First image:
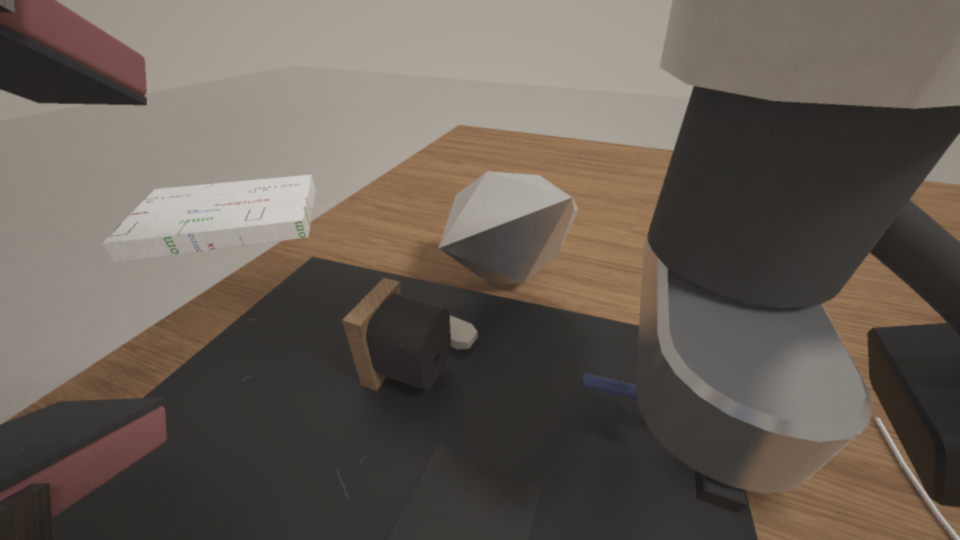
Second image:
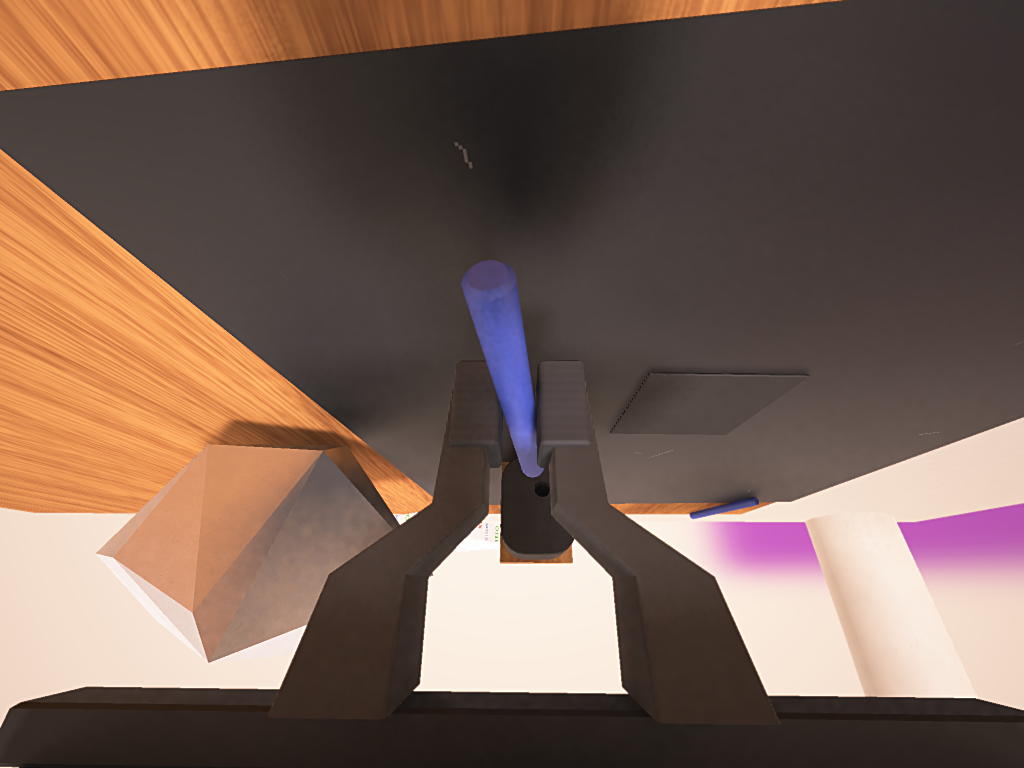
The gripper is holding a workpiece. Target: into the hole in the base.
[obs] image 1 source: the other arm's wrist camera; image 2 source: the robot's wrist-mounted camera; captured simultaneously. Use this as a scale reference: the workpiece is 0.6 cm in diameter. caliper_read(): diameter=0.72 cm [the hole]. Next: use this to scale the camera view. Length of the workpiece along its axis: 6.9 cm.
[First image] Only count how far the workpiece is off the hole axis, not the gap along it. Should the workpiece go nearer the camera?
No
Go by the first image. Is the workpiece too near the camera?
Yes
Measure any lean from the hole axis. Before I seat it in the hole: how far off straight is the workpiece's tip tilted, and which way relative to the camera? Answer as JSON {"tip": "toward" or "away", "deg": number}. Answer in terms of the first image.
{"tip": "toward", "deg": 4}
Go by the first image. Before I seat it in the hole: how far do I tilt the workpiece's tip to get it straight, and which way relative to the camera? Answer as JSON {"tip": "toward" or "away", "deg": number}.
{"tip": "away", "deg": 4}
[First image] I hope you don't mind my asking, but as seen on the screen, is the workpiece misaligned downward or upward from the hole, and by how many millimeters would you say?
Upward, 12.1 mm
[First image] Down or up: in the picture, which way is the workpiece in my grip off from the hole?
up
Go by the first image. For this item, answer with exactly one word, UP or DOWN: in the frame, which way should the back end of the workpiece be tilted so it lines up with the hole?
DOWN
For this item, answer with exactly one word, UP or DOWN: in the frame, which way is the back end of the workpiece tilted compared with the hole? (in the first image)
UP
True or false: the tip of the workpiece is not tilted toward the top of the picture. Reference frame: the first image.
True
